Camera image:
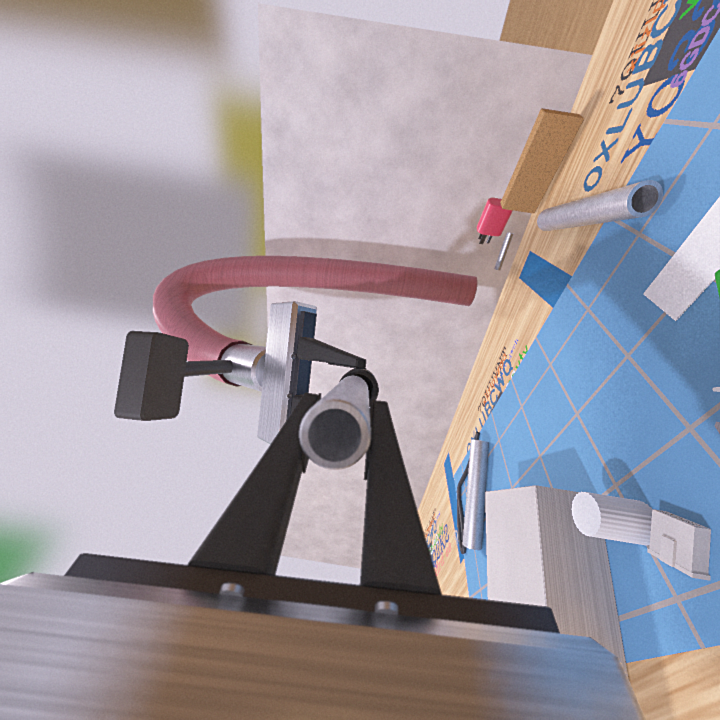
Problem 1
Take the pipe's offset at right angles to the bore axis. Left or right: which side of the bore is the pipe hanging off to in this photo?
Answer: left

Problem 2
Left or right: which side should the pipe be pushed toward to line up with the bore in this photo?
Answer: right
